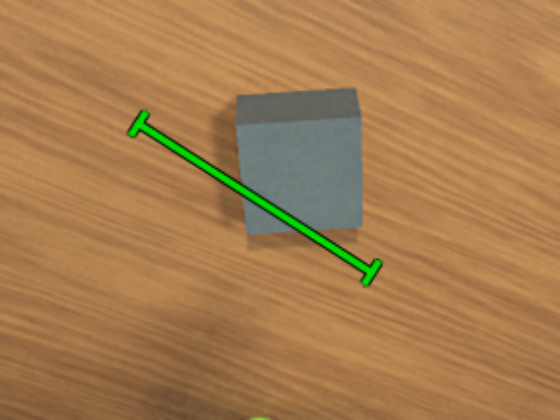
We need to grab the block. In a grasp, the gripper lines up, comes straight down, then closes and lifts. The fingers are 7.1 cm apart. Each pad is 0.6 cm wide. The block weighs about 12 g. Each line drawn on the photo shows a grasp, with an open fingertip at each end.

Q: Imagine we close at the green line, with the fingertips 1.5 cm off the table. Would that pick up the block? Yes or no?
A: No
